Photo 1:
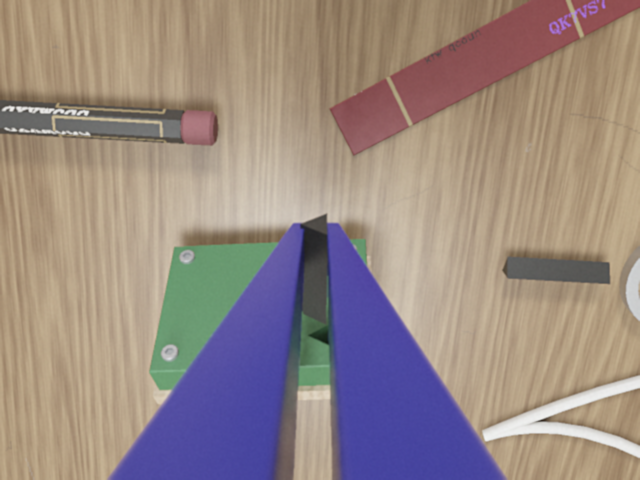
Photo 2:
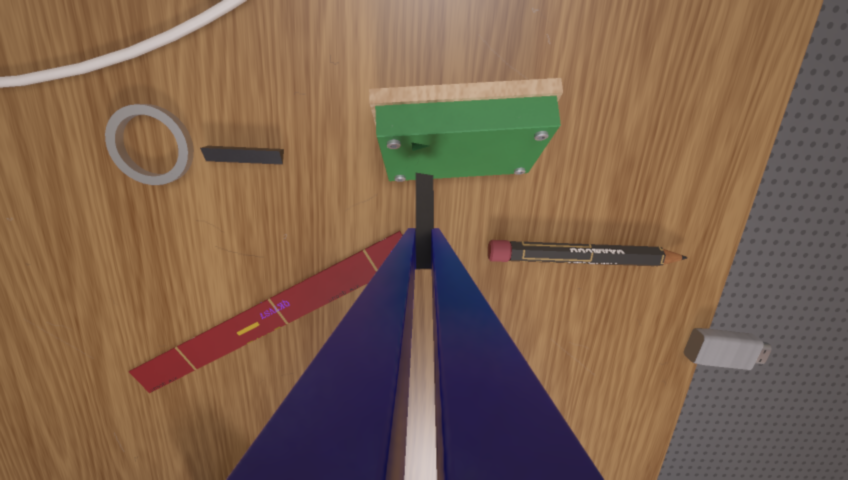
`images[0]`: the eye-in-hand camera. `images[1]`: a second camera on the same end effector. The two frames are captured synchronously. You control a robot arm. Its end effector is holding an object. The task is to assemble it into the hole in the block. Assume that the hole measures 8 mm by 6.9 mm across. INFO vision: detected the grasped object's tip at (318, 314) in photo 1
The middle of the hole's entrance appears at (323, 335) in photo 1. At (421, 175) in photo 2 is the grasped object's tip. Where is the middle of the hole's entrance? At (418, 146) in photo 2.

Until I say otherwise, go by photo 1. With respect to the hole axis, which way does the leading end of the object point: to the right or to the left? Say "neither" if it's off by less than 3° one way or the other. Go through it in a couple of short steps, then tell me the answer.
Leading end at (318, 314)
30 mm back along its center line: (318, 236)
If it were straight, that would be at (310, 244)
The difference has a component of 8.6 px to the right
At about 4.18 px/mm, that's 8.6 / 4.18 = 2.1 mm
Its back end leans asin(2.1 / 30) = 4° that way, so its leading end points to the left
=> Left
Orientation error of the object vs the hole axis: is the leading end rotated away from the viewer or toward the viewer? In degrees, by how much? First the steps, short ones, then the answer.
If it were straight, the object would be seen about 33° from end-on
It's seen about 38° from end-on
Its back end leans 38 - 33 = 5° away from the viewer, so its leading end points toward the viewer
=> Toward, 5°
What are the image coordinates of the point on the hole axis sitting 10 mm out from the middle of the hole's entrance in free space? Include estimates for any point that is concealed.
(321, 316)
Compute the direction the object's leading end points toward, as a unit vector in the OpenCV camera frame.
[0.00, 0.71, 0.70]
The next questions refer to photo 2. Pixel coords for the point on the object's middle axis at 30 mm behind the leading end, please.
(421, 257)
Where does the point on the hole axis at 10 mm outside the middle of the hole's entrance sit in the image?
(419, 172)
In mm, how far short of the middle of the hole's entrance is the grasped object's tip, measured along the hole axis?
11.2 mm
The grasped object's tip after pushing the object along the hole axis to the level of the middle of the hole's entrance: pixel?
(419, 146)
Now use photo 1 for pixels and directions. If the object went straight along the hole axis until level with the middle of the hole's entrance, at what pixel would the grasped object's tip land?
(320, 335)
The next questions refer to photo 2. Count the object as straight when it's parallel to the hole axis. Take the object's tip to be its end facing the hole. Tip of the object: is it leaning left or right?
Right.
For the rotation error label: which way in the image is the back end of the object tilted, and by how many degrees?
Left, 4°
